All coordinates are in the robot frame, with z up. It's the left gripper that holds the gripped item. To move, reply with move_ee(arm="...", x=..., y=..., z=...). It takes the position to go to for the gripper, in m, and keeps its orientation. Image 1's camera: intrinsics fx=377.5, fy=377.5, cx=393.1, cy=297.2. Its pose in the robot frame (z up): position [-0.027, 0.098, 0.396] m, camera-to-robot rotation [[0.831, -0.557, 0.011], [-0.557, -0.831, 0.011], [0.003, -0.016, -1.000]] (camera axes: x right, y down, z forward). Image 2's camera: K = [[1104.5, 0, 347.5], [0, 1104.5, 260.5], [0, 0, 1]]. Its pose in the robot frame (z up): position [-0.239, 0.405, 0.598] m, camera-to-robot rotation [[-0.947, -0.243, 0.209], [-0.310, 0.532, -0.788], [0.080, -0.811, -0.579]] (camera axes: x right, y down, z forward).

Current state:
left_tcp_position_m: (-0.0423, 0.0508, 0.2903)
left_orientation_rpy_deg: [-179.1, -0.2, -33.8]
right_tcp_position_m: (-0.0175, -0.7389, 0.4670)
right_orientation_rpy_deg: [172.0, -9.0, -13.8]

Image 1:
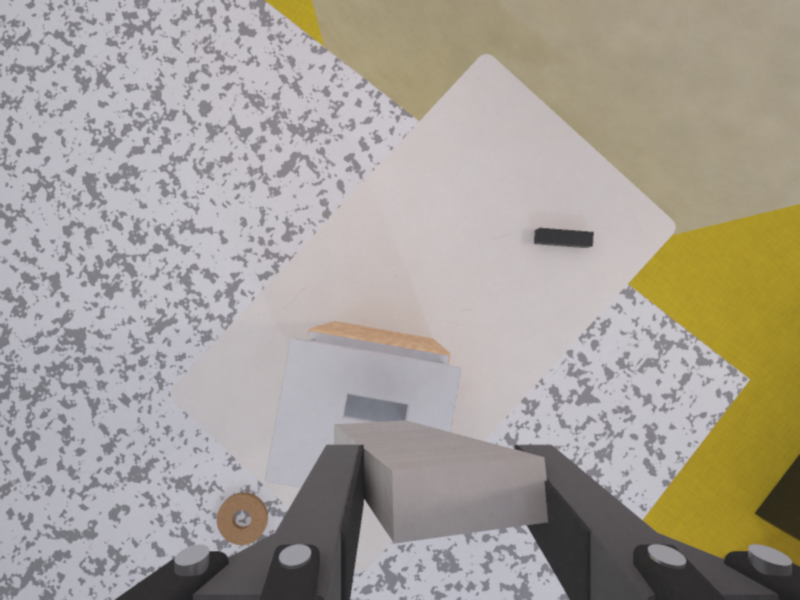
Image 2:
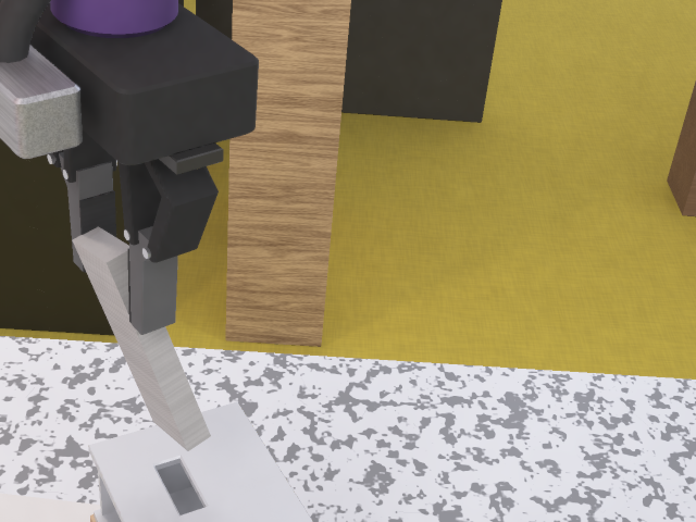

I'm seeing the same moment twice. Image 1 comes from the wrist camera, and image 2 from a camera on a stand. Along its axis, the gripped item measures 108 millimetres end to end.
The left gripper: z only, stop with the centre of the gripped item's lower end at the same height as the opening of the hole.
move_ee(arm="left", x=-0.0423, y=0.0508, z=0.2517)

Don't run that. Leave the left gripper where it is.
move_ee(arm="left", x=-0.0423, y=0.0508, z=0.2903)
